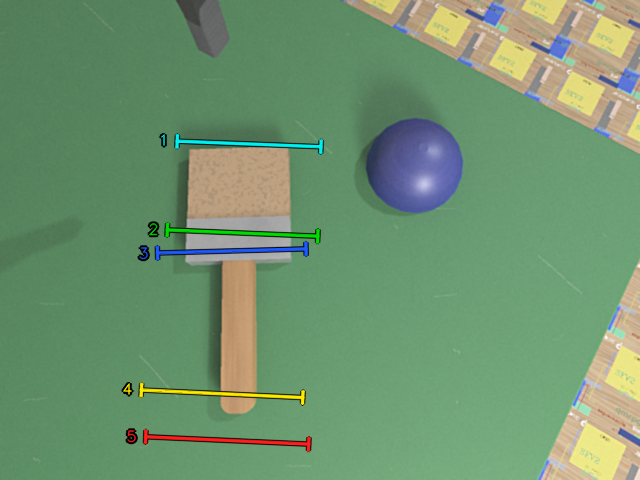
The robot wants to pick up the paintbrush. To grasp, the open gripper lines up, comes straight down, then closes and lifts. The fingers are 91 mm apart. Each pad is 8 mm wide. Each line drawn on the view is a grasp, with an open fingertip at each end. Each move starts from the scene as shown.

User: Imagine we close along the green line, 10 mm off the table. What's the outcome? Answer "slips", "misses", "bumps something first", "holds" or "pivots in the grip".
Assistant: holds

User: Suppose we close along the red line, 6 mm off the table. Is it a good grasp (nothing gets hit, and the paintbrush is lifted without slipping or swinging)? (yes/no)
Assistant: no

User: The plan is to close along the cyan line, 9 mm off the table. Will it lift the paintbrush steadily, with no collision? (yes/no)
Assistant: no
